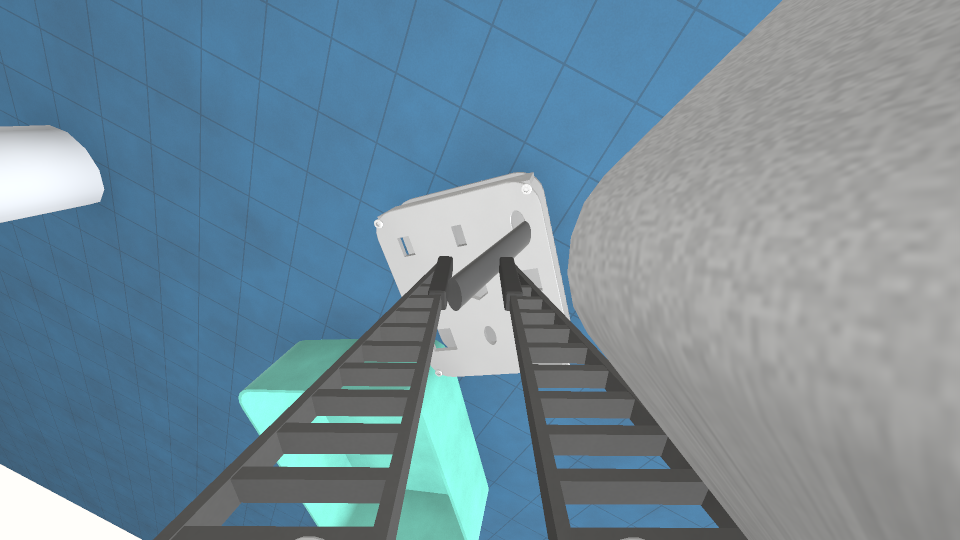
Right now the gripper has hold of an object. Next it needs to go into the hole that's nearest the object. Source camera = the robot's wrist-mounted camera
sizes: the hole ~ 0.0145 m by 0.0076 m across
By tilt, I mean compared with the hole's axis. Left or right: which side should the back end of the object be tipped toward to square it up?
Right
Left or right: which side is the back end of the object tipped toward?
Left
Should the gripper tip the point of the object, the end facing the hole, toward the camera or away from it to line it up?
Away from it
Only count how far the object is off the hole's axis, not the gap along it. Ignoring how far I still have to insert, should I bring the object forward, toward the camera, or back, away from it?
I should bring it back.
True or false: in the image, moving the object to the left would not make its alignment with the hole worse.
True
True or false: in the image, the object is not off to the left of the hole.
True
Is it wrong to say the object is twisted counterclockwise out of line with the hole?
Yes
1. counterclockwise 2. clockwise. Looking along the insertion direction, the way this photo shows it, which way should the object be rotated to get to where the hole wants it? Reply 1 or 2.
1
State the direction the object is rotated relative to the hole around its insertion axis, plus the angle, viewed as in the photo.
clockwise, 17°
